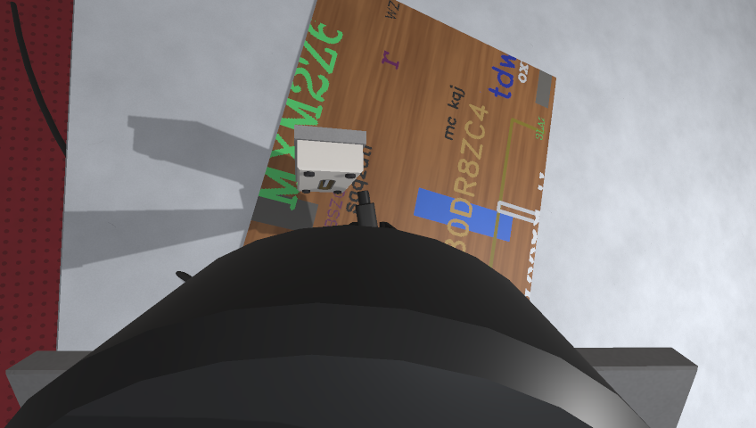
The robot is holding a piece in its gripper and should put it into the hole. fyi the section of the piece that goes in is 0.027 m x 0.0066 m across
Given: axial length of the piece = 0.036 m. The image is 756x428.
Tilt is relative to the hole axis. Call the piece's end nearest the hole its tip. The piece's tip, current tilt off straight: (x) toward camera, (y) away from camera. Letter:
x
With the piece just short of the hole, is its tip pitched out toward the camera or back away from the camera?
Out toward the camera
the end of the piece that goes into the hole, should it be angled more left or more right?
right
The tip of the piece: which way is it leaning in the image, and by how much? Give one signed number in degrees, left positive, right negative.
8°
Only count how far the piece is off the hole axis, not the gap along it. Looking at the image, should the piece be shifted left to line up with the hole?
Yes
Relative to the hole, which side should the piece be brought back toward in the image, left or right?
Left
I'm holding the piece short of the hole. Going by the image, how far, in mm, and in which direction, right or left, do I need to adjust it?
22.4 mm, left
